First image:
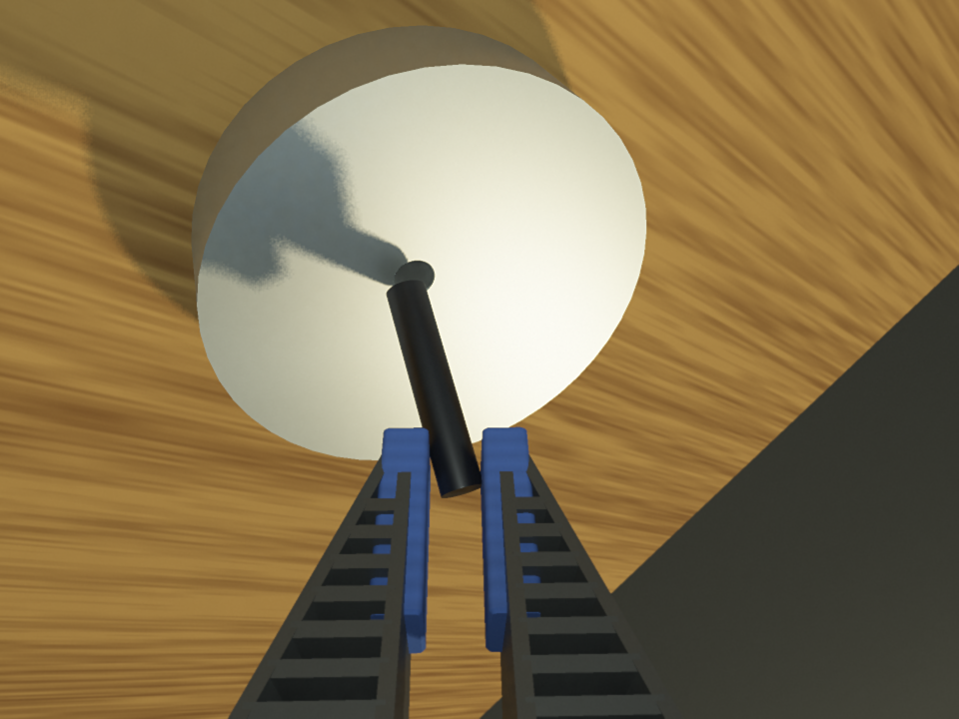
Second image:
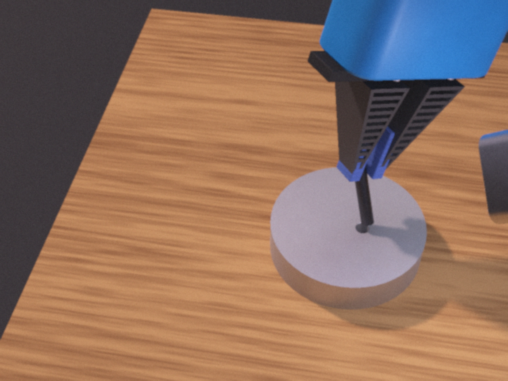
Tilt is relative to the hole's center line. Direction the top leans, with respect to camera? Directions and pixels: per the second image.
Away from the camera.
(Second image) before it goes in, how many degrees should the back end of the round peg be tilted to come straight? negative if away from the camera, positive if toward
+23°
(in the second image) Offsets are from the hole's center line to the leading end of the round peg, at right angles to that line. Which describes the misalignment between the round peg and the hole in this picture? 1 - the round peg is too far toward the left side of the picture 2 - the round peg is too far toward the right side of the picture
2
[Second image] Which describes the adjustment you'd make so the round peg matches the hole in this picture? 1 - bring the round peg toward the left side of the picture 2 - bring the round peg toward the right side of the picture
1
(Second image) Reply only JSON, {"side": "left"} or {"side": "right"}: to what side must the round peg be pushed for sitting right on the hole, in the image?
{"side": "left"}
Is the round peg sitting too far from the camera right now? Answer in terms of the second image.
Yes
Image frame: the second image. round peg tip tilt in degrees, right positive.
16
